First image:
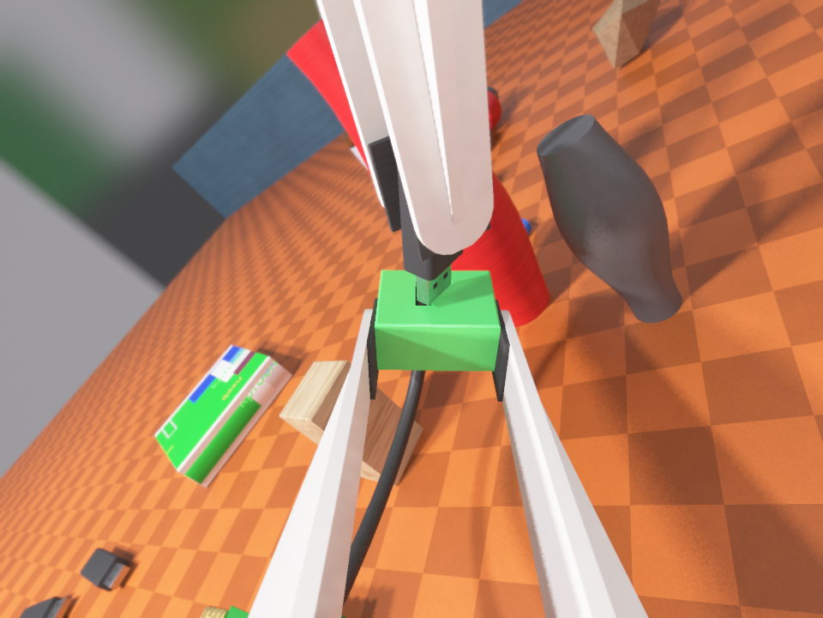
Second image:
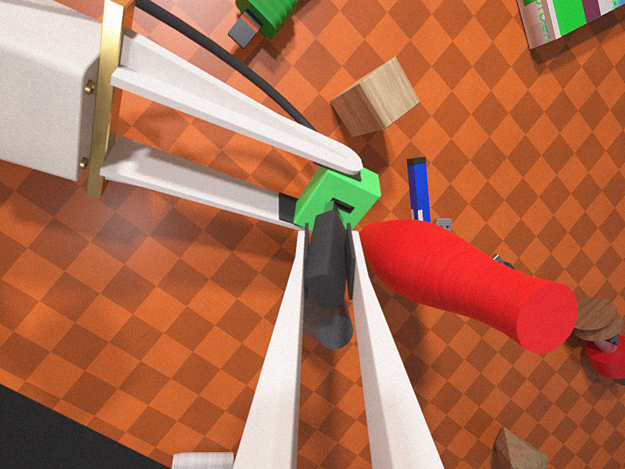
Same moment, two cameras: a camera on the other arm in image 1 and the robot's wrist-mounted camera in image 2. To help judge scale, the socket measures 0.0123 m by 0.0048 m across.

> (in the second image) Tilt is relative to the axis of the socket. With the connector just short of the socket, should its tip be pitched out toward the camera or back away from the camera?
Out toward the camera

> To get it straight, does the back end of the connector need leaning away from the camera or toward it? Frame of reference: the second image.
Away from the camera

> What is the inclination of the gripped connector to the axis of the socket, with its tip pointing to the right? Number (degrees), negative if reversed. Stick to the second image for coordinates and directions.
+3.6

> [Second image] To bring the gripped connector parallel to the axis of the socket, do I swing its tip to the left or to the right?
Left

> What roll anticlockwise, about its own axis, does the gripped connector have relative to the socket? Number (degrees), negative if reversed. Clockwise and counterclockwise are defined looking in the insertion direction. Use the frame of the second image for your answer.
-35.7

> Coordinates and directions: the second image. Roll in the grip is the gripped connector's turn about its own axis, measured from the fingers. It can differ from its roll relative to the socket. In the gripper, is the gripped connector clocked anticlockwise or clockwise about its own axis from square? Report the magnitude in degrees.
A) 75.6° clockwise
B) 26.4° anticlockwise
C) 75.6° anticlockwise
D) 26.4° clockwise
B

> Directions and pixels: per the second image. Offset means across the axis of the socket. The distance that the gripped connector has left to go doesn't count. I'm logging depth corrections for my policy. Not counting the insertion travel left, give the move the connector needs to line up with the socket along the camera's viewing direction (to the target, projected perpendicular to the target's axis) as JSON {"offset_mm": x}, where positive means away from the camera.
{"offset_mm": -1.9}

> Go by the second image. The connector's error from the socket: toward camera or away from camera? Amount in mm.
Away from camera, 1.9 mm.
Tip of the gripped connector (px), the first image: (434, 292)
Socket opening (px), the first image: (423, 293)
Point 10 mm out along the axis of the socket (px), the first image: (423, 266)
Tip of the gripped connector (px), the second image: (334, 211)
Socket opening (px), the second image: (341, 205)
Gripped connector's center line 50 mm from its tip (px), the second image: (324, 288)
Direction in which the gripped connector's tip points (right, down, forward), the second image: [0.13, -0.62, 0.77]
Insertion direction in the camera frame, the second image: [0.06, -0.68, 0.73]
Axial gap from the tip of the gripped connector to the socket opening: 1.9 mm
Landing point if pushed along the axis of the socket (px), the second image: (334, 208)
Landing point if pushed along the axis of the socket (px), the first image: (434, 297)
